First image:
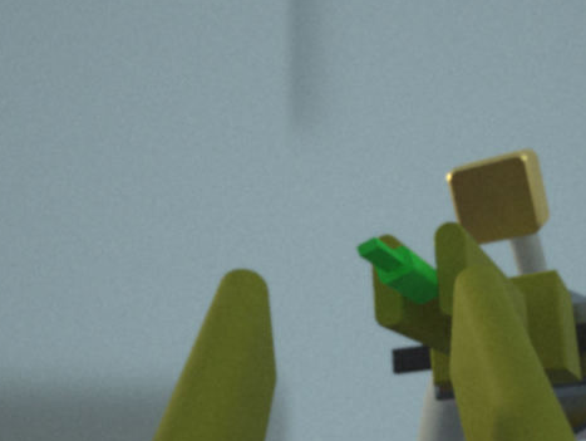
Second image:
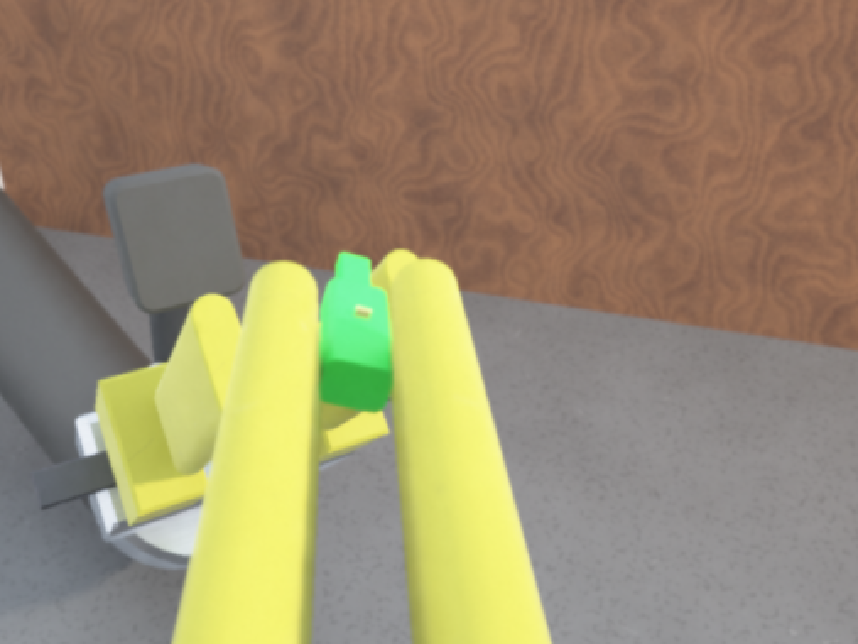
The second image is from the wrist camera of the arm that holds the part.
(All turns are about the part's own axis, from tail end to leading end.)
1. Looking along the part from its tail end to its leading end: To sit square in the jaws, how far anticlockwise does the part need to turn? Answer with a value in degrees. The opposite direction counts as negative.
17

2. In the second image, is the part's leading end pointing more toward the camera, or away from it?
away

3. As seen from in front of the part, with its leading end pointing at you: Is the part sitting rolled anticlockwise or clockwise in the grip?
anticlockwise

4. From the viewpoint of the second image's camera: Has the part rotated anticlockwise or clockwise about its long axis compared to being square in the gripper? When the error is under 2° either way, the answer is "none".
clockwise

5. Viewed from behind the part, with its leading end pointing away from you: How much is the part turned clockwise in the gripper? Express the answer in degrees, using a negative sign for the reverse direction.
17
